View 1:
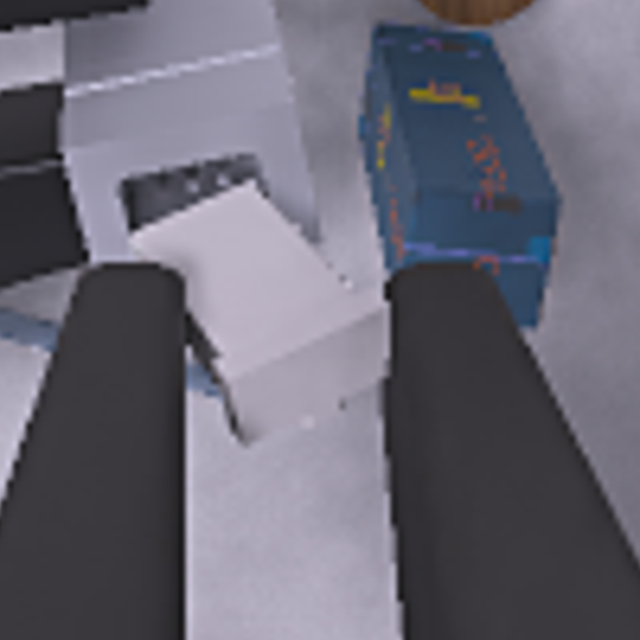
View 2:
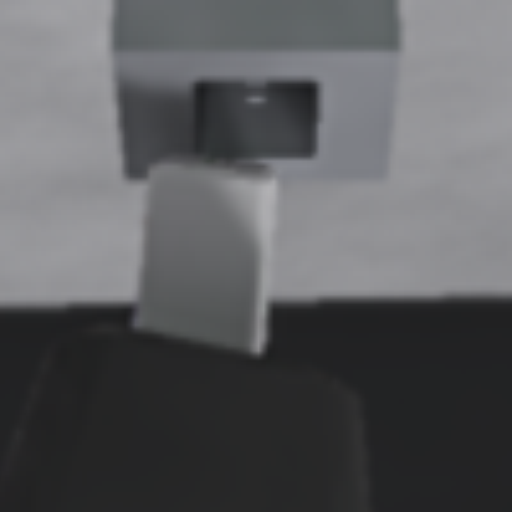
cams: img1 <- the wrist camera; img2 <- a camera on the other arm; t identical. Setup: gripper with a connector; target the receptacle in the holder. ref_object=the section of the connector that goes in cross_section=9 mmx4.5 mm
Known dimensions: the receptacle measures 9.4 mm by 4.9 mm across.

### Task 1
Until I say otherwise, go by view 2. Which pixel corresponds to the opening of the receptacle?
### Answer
[256, 120]

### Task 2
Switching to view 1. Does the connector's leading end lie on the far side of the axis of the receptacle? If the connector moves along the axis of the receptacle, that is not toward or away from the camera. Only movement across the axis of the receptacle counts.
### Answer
yes

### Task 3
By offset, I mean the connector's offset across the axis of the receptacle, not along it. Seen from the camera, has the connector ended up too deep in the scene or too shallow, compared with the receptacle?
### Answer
Too deep

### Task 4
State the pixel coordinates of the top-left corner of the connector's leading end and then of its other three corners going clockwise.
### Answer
[125, 233], [250, 176], [264, 231], [140, 287]

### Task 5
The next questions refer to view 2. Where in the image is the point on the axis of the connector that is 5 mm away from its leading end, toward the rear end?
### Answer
[203, 297]

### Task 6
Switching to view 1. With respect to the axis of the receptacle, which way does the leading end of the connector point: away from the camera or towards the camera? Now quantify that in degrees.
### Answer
3.1° towards

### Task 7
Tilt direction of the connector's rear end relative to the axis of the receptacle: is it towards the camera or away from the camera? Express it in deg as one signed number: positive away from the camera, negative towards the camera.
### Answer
3.1

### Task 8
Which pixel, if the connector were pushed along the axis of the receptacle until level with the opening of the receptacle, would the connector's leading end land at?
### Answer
[194, 218]

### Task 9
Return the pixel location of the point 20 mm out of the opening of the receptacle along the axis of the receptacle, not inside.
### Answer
[211, 374]

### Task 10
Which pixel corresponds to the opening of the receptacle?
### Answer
[194, 197]

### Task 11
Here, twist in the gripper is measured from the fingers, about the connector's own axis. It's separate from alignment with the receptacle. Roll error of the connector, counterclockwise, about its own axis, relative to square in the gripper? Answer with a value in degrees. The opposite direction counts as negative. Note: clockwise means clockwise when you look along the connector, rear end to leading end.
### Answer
13.1

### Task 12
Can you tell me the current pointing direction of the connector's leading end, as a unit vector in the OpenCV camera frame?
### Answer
[-0.40, -0.41, 0.82]

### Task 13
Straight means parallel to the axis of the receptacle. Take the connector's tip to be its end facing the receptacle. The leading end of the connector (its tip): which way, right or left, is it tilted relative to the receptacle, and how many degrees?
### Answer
Left, 21.0°

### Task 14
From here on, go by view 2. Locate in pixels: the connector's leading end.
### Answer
[216, 163]

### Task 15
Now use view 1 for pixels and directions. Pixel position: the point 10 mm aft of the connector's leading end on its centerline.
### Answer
[263, 312]

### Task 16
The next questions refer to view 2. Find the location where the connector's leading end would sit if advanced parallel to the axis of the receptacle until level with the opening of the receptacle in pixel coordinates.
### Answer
[216, 117]

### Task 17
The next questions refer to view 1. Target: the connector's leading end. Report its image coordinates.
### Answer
[195, 232]
